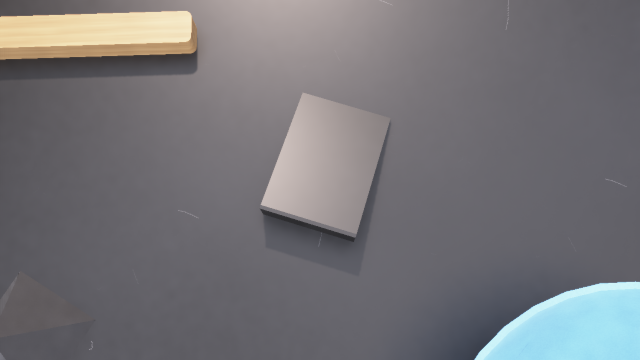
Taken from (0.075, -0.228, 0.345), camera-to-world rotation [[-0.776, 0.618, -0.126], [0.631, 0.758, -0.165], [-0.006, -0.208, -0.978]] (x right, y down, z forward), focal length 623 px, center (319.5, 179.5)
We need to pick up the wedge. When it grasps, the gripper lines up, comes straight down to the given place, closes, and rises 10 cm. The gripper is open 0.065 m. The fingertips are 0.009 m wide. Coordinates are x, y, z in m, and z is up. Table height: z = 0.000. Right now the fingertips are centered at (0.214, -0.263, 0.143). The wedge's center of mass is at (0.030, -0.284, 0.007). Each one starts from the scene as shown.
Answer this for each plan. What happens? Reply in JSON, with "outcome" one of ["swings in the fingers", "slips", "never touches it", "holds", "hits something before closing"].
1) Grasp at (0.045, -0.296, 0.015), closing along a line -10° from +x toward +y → {"outcome": "slips"}
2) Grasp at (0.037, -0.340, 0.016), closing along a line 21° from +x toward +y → {"outcome": "never touches it"}
